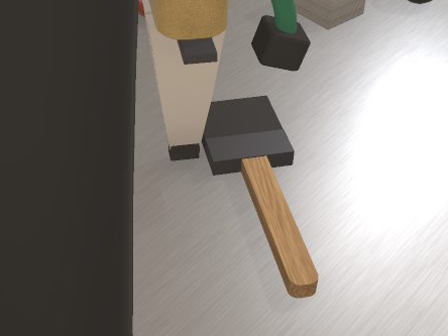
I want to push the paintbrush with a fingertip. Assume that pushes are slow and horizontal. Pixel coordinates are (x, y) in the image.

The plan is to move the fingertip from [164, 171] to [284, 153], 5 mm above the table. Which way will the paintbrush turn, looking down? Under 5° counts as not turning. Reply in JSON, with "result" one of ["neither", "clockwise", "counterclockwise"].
{"result": "clockwise"}
